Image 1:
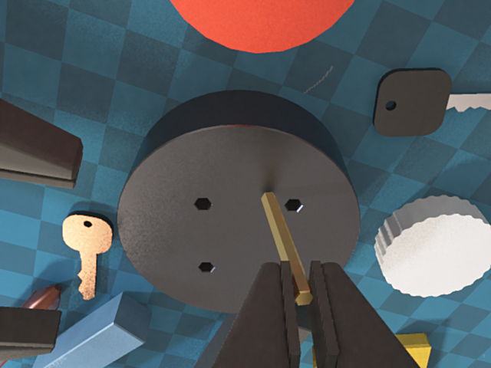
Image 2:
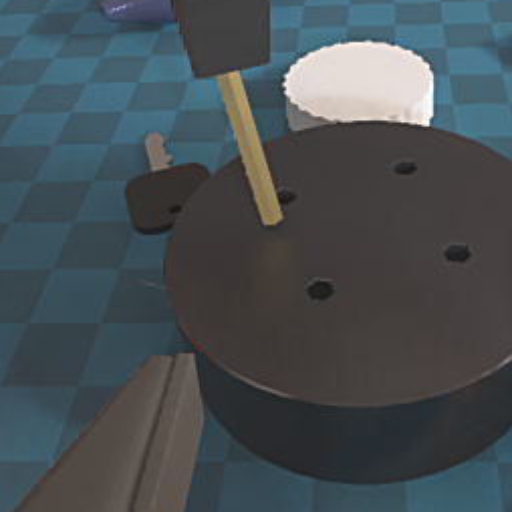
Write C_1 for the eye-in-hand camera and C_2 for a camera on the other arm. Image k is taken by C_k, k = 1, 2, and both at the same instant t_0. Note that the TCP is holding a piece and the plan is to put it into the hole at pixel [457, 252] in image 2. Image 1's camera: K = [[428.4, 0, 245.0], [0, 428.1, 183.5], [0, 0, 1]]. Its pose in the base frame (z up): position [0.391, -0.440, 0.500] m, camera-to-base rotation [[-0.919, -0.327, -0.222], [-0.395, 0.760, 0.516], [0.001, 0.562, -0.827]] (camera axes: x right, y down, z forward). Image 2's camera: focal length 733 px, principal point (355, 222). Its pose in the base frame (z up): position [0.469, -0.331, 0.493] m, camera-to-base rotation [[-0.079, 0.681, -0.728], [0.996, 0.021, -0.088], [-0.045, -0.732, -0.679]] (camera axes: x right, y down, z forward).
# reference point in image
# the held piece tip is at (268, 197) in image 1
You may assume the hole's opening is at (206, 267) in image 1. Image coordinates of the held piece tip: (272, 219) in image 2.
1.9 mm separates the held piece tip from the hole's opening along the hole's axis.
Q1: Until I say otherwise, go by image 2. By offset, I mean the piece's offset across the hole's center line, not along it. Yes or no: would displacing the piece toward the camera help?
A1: Yes
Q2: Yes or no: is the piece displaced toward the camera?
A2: No
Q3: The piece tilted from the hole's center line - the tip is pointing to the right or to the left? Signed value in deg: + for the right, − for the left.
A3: +7
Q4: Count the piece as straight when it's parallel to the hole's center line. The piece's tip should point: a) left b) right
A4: a
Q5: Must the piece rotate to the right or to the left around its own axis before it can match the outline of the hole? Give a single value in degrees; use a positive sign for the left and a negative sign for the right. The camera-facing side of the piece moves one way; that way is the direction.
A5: +1
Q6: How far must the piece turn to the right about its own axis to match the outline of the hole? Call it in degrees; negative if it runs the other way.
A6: -1
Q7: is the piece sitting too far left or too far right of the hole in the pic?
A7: too far left
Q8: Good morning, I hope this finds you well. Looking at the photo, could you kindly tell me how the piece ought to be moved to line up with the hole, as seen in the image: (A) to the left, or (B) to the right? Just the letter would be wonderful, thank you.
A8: B
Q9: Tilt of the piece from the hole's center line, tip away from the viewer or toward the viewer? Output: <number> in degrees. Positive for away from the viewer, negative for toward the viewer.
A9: -6
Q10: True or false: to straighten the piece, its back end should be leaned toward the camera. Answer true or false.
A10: true
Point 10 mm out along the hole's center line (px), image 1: (204, 287)
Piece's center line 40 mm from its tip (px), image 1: (296, 275)
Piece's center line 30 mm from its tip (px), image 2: (236, 102)
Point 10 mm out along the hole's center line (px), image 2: (459, 218)
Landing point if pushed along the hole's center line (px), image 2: (273, 225)
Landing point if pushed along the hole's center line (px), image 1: (268, 194)
